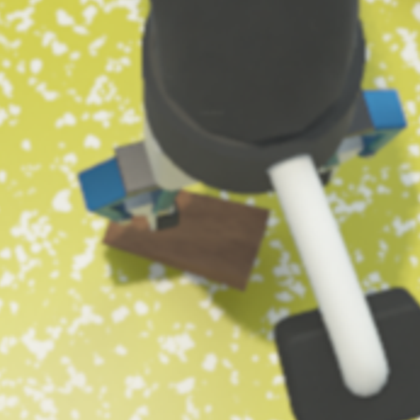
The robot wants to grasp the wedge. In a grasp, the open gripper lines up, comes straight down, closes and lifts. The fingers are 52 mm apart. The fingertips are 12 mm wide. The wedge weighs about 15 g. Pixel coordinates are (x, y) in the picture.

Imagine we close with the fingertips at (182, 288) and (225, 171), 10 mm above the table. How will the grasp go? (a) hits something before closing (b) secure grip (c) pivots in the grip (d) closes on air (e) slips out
b
